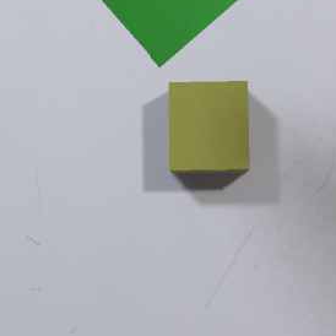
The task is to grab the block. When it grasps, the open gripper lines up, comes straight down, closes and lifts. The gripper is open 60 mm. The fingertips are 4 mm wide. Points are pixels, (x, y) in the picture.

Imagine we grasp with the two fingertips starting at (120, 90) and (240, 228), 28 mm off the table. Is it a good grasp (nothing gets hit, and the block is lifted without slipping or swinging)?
No
